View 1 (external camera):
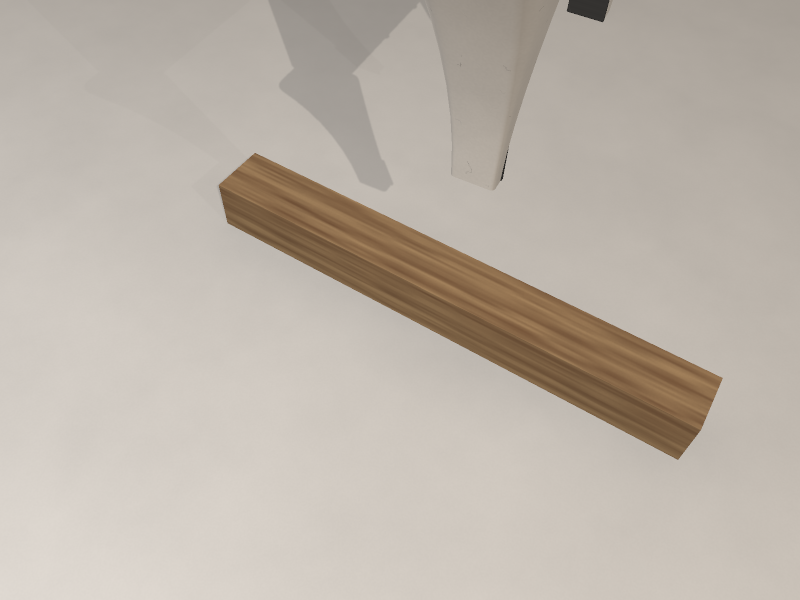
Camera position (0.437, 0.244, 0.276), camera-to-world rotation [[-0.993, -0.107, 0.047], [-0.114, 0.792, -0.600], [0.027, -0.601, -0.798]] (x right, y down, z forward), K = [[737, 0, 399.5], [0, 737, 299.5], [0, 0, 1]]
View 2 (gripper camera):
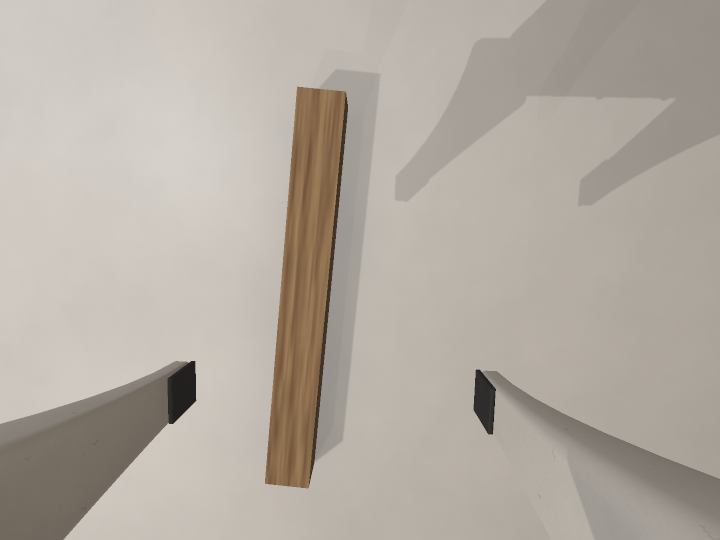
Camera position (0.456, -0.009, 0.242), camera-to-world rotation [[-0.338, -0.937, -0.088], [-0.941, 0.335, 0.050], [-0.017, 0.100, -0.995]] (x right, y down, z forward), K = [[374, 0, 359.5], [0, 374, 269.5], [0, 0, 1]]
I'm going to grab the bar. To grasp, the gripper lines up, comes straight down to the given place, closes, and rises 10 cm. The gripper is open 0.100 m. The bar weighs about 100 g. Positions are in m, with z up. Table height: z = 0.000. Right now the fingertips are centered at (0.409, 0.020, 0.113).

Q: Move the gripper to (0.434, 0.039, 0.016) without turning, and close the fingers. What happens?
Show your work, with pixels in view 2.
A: Open fingertips: (225, 290) and (387, 295)
Their height above the table: 0.016 m
Way in: clear.
The fingers overlap it by 0.011 m from their tips.
Width at the pads: 0.028 m
Once gripped, the pads press on it about 5° from head-on.
Weight: about 100 g
Center of mass: (306, 294), 0.002 m horizontally from the middle of where it's gripped
The pads can hold that.
Answer: It's held firmly, and lifts cleanly.

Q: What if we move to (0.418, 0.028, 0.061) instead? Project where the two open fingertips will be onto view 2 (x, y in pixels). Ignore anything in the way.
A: (223, 327) and (424, 333)

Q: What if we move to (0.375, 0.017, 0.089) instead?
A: (258, 426) and (490, 434)

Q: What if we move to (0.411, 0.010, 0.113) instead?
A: (220, 365) and (500, 374)

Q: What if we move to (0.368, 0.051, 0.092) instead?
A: (188, 470) and (420, 479)

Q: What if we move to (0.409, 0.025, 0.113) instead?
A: (183, 385) and (460, 394)

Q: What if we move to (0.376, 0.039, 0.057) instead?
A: (235, 407) and (428, 414)

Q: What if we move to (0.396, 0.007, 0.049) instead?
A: (283, 347) and (471, 353)

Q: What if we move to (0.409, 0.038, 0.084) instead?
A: (189, 367) and (416, 374)
